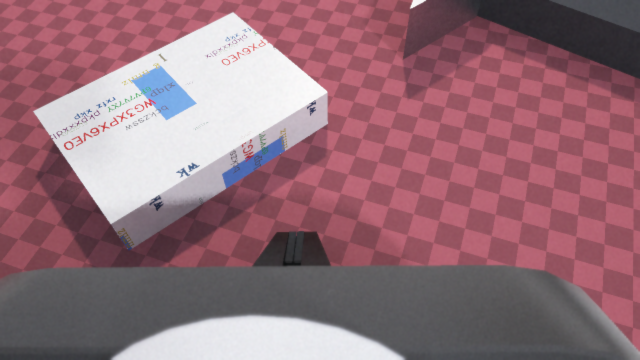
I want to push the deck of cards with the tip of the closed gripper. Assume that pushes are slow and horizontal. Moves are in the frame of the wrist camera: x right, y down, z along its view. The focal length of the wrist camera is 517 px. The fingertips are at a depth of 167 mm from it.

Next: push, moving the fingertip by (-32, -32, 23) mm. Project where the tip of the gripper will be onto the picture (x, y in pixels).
(212, 144)

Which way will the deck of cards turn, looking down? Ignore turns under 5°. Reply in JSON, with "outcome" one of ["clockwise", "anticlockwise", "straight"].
{"outcome": "straight"}
